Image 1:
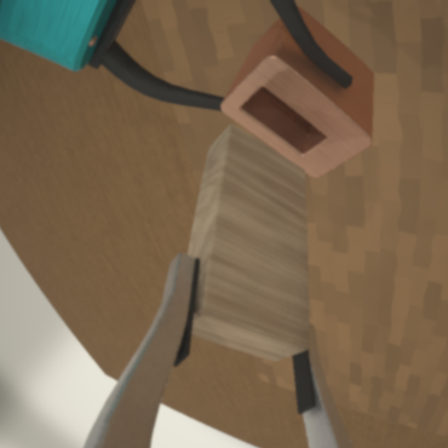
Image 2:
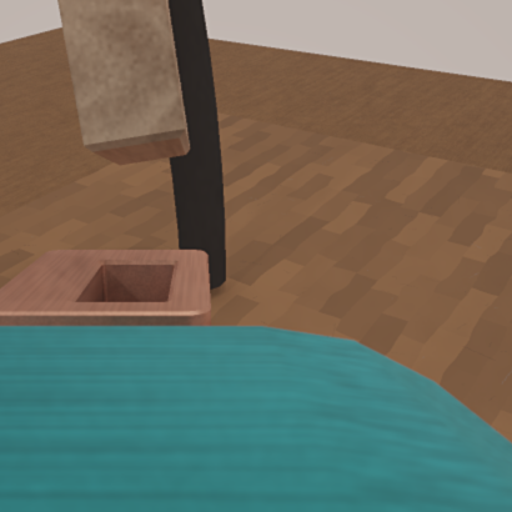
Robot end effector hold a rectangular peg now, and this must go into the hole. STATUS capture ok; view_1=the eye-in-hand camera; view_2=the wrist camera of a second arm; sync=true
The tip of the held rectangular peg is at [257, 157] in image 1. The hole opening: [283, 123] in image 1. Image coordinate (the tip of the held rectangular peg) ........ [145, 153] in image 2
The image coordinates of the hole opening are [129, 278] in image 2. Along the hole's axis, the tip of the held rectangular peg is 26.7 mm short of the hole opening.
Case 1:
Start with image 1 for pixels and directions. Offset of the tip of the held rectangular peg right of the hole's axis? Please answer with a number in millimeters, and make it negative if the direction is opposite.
-6.4
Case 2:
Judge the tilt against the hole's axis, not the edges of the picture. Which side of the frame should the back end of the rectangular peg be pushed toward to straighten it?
Left
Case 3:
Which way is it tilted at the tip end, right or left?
left
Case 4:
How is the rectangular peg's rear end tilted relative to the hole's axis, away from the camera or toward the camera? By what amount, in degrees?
Toward, 5°
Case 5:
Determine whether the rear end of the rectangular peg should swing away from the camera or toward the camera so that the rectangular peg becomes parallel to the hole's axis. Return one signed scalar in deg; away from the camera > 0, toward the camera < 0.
5
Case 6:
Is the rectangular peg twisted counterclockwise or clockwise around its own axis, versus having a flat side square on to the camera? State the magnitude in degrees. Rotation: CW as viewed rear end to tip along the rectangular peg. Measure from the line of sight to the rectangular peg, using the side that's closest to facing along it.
Clockwise, 34°
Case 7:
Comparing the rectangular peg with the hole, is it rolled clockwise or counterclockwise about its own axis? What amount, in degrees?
0°
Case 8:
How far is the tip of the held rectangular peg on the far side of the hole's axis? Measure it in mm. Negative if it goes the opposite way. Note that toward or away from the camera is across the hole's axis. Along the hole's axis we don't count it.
1.9
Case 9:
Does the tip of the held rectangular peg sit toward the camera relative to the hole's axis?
No
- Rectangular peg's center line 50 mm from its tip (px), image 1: [250, 248]
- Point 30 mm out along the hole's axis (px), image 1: [271, 164]
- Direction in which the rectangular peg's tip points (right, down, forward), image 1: [0.06, -0.86, 0.50]
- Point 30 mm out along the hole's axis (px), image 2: [125, 136]
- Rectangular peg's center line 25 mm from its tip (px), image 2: [123, 22]
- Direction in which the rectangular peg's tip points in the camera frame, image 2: [0.15, 0.97, 0.19]
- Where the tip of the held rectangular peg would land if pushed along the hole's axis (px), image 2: [148, 283]
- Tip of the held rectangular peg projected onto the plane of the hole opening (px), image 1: [270, 122]
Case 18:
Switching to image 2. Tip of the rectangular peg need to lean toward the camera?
No
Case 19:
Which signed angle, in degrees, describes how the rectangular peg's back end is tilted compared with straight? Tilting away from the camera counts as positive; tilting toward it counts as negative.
+7°
